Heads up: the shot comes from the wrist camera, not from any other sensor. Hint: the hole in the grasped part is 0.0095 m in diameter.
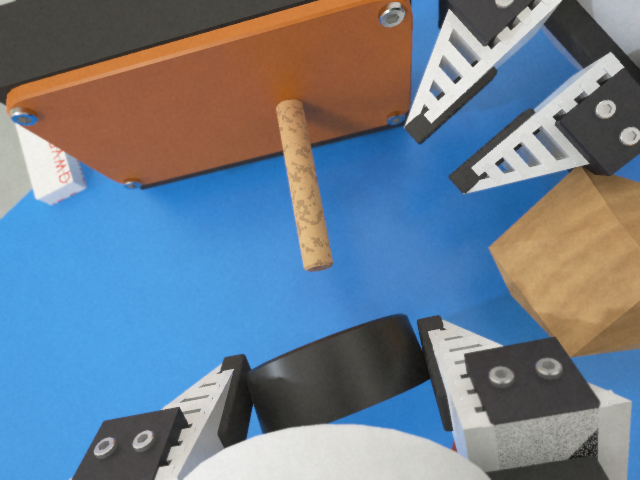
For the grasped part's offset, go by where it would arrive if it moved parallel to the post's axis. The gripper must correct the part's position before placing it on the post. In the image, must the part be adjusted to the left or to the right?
To the right

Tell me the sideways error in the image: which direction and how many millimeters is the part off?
Left, 2 mm

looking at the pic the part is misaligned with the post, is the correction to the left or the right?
to the right

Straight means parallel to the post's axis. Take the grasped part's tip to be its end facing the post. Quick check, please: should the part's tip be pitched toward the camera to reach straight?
Yes

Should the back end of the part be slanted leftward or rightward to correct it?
It should be slanted leftward.
